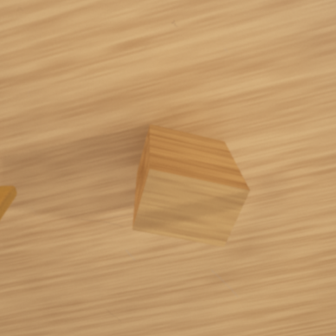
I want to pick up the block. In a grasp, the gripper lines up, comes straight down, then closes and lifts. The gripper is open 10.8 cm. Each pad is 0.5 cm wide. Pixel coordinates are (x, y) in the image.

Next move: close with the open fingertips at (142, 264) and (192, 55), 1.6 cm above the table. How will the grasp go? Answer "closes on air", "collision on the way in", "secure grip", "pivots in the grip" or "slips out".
secure grip
